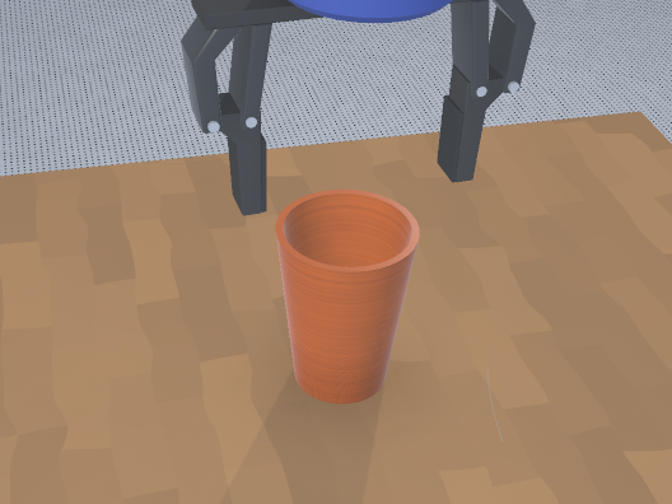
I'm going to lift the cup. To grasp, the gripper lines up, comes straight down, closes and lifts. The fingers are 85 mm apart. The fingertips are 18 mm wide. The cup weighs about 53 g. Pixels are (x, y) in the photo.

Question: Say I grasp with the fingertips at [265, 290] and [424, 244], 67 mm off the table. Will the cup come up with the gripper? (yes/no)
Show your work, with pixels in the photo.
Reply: Way in: clear.
The fingers overlap it by 22 mm from their tips.
Width at the pads: 65 mm
Once gripped, the pads press on it head-on.
Weight: about 53 g
Center of mass: [343, 306], 1 mm horizontally from the middle of where it's gripped
The pads can hold that.
Answer: yes
